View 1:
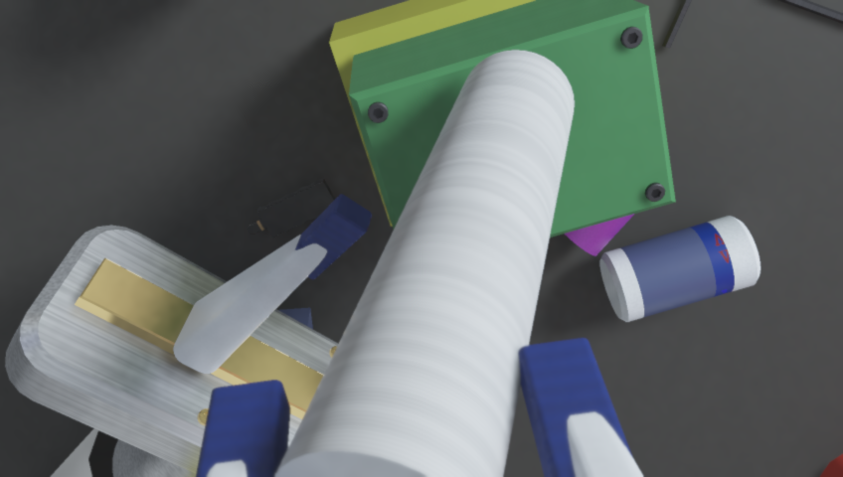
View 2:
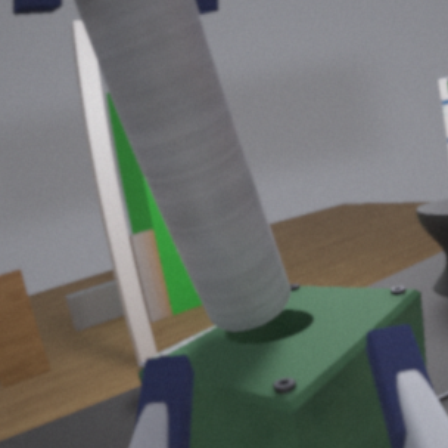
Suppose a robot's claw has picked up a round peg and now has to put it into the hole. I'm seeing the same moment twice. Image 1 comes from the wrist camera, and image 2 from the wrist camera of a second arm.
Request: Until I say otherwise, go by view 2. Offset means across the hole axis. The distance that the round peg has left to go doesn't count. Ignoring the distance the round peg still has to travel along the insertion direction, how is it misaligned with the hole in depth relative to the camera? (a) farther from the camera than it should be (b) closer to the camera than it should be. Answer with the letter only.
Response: a

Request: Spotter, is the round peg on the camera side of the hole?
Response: No

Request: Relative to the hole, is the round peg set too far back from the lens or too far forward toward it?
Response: Too far back from the lens, 5.9 mm.

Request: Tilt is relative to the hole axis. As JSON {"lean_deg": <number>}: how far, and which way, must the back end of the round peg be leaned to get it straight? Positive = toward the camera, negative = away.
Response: {"lean_deg": -20}

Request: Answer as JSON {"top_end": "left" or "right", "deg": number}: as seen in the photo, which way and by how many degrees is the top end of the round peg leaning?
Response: {"top_end": "left", "deg": 9}

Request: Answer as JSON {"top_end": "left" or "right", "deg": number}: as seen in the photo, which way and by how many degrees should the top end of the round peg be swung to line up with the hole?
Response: {"top_end": "right", "deg": 9}

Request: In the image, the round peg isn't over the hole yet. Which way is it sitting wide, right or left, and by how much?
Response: Left, 4.4 mm

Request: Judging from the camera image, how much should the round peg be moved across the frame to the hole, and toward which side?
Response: 4.4 mm toward the right
